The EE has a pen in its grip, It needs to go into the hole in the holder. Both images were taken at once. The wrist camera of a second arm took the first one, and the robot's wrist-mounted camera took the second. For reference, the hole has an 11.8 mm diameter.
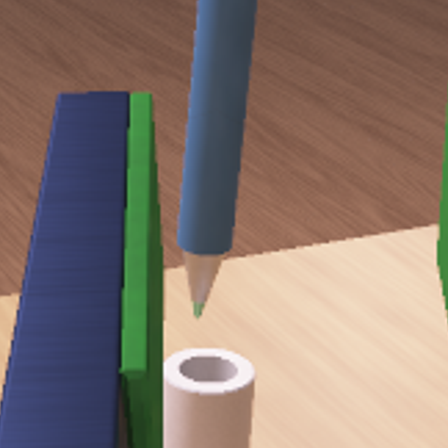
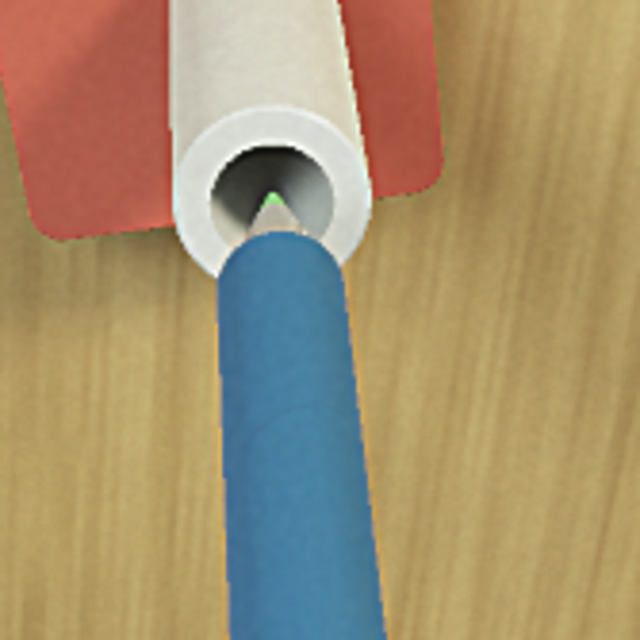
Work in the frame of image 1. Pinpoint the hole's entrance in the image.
[208, 369]
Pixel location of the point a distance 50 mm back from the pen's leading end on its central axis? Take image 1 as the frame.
[220, 81]
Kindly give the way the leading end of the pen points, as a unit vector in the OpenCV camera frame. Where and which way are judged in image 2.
[-0.05, -0.68, 0.73]
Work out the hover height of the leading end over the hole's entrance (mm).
9.3 mm
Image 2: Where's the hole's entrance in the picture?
[272, 204]
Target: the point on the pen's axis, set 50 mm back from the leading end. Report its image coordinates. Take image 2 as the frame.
[298, 520]
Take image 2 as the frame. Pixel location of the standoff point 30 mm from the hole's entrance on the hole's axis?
[286, 354]
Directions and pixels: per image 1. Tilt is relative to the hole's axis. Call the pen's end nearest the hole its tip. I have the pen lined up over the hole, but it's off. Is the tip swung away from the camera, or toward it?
Away from the camera.
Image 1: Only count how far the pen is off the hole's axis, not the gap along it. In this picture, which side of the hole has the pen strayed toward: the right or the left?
It has strayed toward the left.
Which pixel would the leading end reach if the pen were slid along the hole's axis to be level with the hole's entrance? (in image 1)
[194, 359]
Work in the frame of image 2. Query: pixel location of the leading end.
[273, 198]
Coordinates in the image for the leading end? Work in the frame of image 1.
[197, 317]
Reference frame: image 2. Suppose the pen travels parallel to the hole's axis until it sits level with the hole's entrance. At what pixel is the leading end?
[269, 157]
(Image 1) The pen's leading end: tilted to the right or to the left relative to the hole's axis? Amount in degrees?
left, 2°
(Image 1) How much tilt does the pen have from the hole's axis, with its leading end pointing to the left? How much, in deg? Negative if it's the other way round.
+2
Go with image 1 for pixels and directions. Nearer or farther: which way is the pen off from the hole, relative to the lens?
Farther
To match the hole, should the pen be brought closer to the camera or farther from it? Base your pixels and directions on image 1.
Closer
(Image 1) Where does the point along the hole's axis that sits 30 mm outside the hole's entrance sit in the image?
[217, 228]
